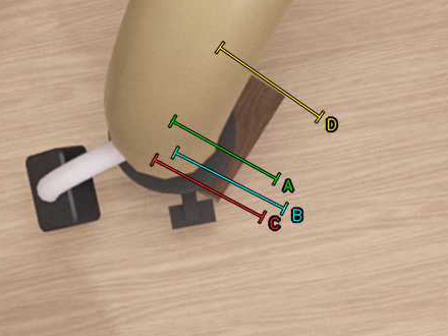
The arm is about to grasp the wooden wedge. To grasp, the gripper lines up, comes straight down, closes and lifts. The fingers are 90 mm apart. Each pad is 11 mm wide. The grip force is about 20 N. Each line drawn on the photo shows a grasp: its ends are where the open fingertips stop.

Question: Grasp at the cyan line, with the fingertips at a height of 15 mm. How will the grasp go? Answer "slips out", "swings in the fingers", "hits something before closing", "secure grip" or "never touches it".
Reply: secure grip
